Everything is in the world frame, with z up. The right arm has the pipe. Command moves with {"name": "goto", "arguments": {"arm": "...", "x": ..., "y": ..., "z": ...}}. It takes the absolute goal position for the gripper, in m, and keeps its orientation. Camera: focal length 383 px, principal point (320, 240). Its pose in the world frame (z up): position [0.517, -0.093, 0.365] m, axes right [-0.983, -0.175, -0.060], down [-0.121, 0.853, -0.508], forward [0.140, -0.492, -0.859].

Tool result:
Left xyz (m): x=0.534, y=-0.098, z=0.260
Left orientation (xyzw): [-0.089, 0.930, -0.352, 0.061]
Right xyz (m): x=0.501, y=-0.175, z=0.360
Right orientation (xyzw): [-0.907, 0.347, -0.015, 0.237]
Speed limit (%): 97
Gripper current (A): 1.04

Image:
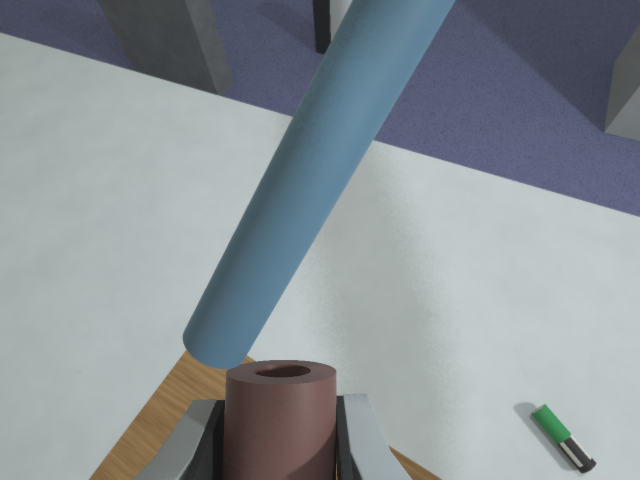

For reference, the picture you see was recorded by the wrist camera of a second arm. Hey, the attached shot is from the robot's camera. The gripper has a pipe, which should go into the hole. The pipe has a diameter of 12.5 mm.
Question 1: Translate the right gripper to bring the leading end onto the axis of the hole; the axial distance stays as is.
{"name": "goto", "arguments": {"arm": "right", "x": 0.492, "y": -0.183, "z": 0.345}}

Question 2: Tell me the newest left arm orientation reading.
[-0.089, 0.930, -0.352, 0.061]

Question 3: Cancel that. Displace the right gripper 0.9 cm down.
{"name": "goto", "arguments": {"arm": "right", "x": 0.501, "y": -0.175, "z": 0.351}}
